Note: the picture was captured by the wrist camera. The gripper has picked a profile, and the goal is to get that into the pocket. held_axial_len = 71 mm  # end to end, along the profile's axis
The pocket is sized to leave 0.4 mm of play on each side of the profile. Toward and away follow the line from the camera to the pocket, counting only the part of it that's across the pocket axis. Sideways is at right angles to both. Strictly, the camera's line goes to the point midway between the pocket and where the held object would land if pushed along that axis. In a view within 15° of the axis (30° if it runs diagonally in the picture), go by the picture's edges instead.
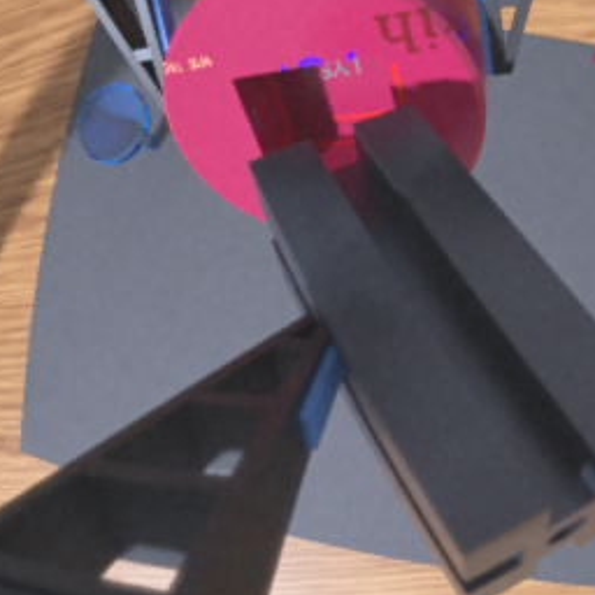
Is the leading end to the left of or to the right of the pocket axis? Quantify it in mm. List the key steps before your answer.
Leading end at (342, 195), pocket at (325, 131)
Gap along the axis ≈ 17.2 mm
Pushed straight in, it lands at (356, 138)
Its miss has a component of 32.7 px to the right
Scale that way ≈ 4.92 px/mm
Offset = 32.7 / 4.92 = 6.6 mm
=> 6.6 mm right

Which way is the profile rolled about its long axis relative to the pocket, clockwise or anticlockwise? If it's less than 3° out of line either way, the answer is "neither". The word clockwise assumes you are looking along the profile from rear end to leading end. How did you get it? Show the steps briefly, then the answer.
Across its leading end, its midline runs from (266, 225) to (415, 167)
Matched to the pocket, that would run from (269, 232) to (413, 159)
So it's rolled about 8° clockwise
=> Clockwise

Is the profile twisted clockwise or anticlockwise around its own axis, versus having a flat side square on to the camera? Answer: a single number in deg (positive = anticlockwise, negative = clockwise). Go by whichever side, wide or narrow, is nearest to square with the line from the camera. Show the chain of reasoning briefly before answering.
Across its leading end, its midline runs from (266, 225) to (415, 167)
Square to the camera, that would run from (273, 239) to (411, 152)
So it's rolled about 15° clockwise
=> -15

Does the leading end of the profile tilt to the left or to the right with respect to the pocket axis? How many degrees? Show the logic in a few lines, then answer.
Leading end at (342, 195)
50 mm back along its center line: (481, 408)
If it were straight, that would be at (288, 440)
The difference has a component of 180.5 px to the right
At about 7.17 px/mm, that's 180.5 / 7.17 = 25.2 mm
Its rear end leans asin(25.2 / 50) = 30° that way, so its leading end points to the left
=> 30° left

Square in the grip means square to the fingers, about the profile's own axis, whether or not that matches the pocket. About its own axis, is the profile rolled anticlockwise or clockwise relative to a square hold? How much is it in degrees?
1° clockwise

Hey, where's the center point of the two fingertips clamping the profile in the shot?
(493, 319)

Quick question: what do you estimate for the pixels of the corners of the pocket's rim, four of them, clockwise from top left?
(231, 78), (381, 54), (414, 181), (279, 195)
